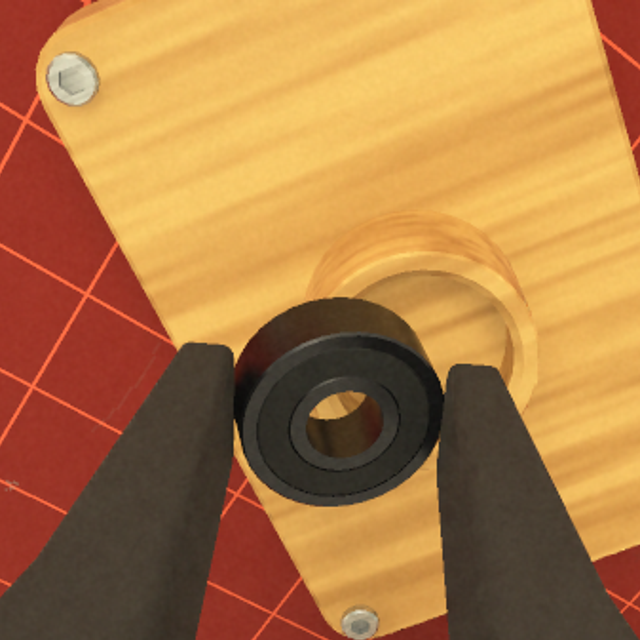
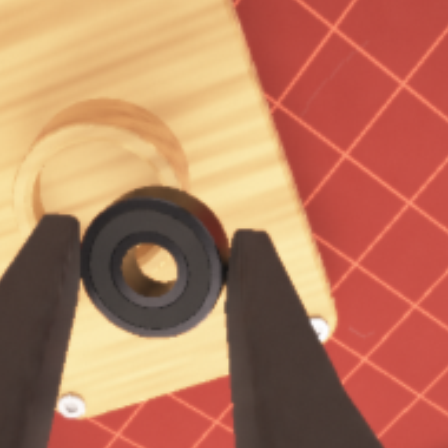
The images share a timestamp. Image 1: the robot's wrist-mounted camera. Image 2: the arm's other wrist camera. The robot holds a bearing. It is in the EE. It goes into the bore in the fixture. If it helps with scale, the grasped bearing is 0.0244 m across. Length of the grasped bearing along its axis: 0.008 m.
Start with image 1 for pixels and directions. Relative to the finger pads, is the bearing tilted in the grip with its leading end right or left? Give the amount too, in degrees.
Left, 14°
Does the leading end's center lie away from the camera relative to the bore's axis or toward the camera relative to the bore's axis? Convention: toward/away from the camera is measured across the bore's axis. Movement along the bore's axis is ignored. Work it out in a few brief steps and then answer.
Image 1: leading end at (331, 387), bore at (423, 367)
Image 2: leading end at (161, 255), bore at (98, 209)
Let g be the gap along the axis, d the offset away from image 1's camera, and s the offset to the right in image 1
s ≈ -11.8 mm
In image 1 it looks 0.2 mm out along the axis: 0.44 g + 0.9 d + 0.08 s = 0.2
In image 2 it looks 3.4 mm out along the axis: 0.4 g - 0.81 d + 0.43 s = 3.4
Solving: g = 11.9 mm, d = -4.6 mm
Answer: Toward
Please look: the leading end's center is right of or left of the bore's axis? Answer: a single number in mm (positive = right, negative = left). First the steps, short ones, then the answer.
Leading end at (331, 387), bore at (423, 367)
Gap along the axis ≈ 12.0 mm
Pushed straight in, it lands at (329, 346)
Its miss has a component of 90.5 px left
Scale that way ≈ 7.64 px/mm
Offset = 90.5 / 7.64 = 11.8 mm
Answer: -11.8
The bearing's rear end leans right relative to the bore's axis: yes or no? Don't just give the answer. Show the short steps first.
Leading end at (331, 387)
10 mm back along its center line: (348, 434)
If it were straight, that would be at (333, 426)
The difference has a component of 14.0 px right
At about 8.73 px/mm, that's 14.0 / 8.73 = 1.6 mm
Its rear end leans asin(1.6 / 10) = 9° that way, so its leading end points left
Answer: Yes
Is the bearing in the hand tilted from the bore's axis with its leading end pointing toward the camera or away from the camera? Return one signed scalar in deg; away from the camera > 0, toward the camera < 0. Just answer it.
-8
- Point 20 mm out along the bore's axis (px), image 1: (437, 440)
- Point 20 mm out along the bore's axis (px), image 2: (81, 256)
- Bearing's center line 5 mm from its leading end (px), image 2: (154, 264)
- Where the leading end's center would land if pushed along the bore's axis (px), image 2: (166, 228)
